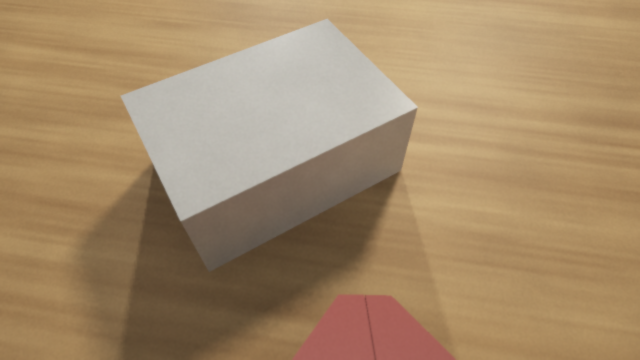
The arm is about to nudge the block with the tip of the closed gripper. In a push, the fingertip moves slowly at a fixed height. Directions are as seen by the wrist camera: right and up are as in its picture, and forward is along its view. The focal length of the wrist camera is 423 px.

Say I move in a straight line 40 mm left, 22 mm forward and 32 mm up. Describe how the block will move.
It slides, and turns clockwise by about 20° (seen from above).

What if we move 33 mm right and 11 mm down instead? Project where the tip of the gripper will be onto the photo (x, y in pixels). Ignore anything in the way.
[495, 346]

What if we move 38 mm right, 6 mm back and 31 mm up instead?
[528, 177]
